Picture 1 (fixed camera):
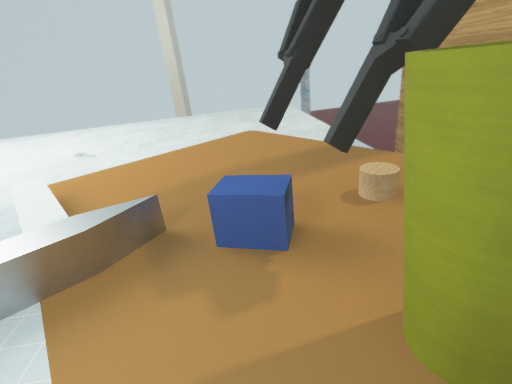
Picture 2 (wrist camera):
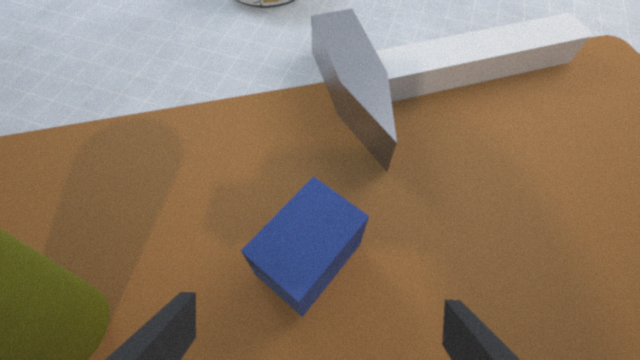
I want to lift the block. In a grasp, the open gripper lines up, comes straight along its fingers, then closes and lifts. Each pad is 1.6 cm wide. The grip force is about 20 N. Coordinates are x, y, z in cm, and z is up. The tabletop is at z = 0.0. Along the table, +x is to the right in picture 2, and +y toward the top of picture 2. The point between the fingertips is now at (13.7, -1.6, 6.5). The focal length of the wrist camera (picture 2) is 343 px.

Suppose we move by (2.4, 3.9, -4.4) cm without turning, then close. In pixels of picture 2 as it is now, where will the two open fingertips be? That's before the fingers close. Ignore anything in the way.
(286, 246) and (450, 251)

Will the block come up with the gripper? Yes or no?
No
